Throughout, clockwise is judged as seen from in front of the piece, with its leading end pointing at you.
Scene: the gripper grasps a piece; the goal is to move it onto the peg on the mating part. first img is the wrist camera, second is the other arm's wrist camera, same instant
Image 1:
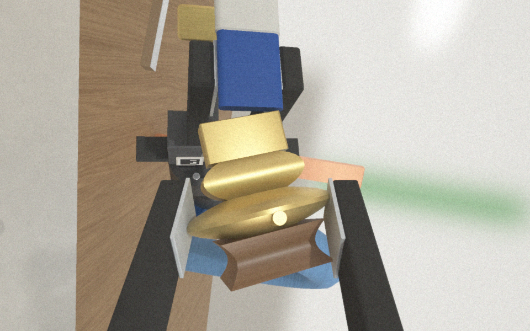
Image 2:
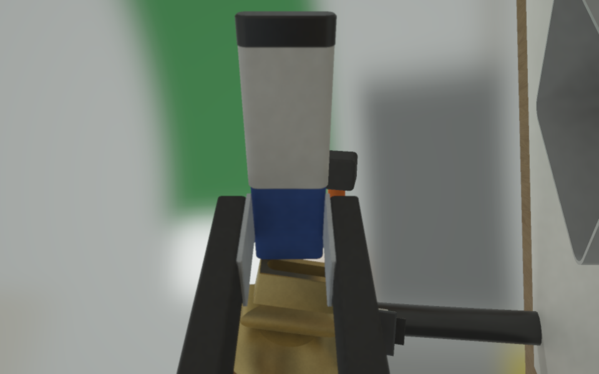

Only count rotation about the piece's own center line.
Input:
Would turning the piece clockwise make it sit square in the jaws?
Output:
yes
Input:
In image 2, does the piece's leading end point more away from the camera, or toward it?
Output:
toward
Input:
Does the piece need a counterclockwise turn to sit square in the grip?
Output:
no
